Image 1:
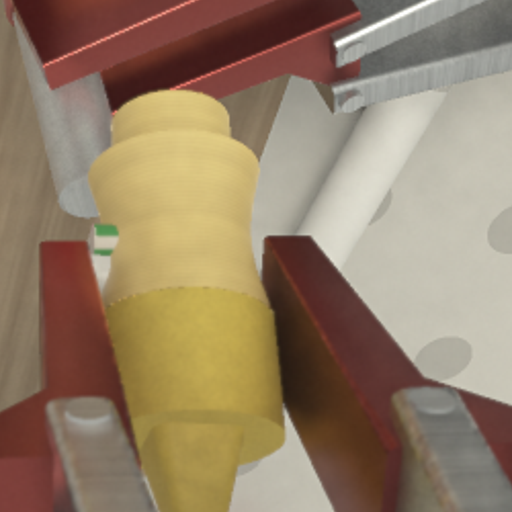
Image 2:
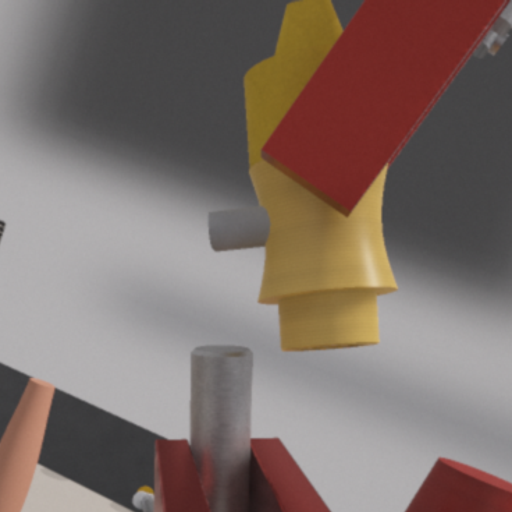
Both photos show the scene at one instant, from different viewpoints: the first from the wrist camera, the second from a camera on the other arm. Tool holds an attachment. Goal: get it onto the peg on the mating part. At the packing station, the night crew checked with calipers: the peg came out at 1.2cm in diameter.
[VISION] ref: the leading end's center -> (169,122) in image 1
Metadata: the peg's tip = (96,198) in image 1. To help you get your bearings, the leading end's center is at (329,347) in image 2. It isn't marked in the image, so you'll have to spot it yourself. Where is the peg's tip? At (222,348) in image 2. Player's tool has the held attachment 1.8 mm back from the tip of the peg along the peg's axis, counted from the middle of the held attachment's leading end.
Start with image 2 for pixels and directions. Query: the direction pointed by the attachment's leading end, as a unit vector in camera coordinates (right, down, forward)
[0.07, 1.00, 0.02]

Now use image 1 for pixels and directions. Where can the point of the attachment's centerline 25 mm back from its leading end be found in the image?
(179,274)

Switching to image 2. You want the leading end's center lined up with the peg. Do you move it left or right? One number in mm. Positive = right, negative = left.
-20

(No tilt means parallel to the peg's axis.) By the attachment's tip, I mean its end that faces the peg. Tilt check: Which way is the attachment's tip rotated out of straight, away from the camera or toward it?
The tip is rotated 10° toward the camera.

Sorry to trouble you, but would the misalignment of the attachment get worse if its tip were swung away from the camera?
No

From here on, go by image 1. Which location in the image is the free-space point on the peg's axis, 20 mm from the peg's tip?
(125,305)

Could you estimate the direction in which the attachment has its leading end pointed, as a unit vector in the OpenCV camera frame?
[0.00, -0.88, 0.48]

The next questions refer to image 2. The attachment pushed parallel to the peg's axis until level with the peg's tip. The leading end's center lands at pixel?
(329,357)

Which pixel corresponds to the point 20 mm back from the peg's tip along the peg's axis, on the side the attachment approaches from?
(224,243)

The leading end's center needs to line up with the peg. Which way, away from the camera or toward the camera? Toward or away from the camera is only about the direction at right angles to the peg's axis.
Away

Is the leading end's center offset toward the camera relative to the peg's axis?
Yes

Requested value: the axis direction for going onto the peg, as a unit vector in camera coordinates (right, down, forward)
[0.00, 0.98, 0.22]

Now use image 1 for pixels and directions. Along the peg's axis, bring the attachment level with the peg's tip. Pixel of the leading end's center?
(166,112)
